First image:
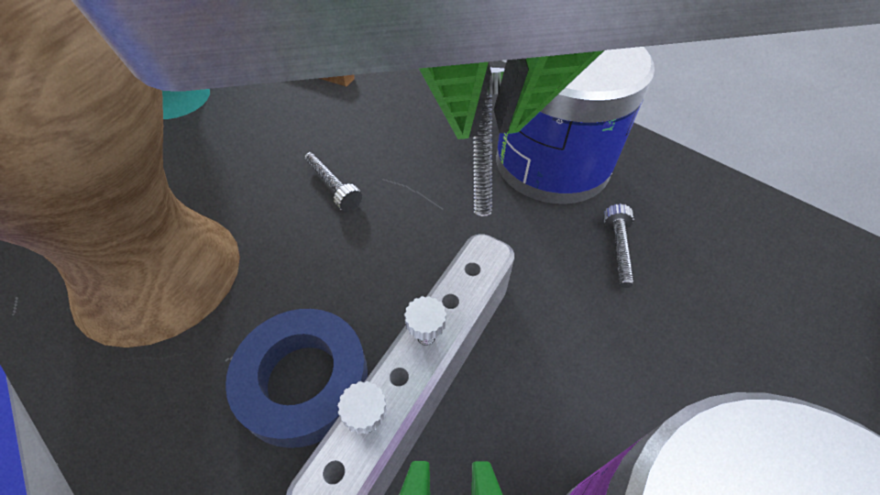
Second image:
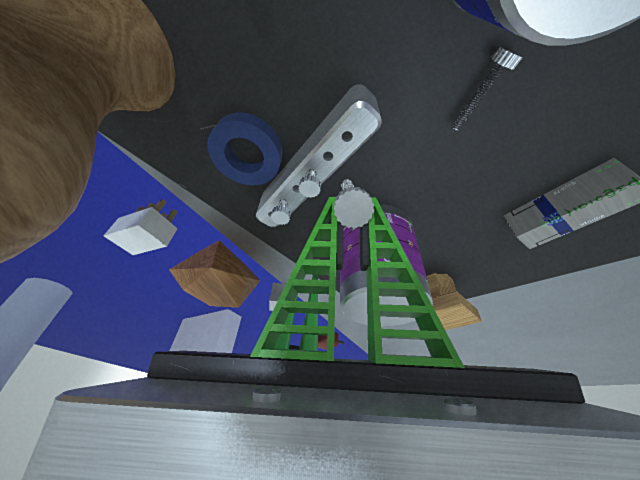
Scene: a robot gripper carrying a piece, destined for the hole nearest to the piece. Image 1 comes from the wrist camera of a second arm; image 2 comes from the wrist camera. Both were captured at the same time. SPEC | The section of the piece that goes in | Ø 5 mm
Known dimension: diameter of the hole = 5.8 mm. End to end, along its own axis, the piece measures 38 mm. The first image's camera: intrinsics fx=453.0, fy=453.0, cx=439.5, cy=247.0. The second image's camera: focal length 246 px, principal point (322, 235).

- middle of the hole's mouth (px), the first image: (472, 269)
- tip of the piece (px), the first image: (483, 212)
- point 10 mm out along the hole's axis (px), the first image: (474, 252)
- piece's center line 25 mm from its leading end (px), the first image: (482, 122)
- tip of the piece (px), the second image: (347, 184)
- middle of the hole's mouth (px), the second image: (347, 136)
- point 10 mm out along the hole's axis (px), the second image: (347, 146)
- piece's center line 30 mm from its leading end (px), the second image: (352, 202)
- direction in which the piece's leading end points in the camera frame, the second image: [0.04, -0.39, 0.92]
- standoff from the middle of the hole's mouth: 35 mm
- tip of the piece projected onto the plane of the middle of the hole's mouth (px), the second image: (346, 144)
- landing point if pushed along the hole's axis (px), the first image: (474, 280)

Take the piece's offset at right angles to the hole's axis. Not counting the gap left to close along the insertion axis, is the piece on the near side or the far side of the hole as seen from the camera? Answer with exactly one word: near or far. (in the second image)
far

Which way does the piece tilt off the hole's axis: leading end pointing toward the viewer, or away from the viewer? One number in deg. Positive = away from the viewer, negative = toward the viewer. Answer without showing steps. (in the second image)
26

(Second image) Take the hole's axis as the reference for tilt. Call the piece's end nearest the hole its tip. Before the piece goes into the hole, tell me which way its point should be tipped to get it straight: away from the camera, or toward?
Toward

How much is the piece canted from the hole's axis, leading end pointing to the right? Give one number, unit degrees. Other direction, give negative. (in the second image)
-3

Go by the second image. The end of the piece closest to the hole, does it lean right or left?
It leans left.

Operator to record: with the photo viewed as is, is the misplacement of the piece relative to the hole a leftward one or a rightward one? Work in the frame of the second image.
Leftward

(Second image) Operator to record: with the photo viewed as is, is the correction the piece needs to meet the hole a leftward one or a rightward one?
Rightward

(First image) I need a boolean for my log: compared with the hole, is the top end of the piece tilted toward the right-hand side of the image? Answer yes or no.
no

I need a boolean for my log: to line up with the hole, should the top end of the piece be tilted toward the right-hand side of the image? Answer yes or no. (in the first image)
yes
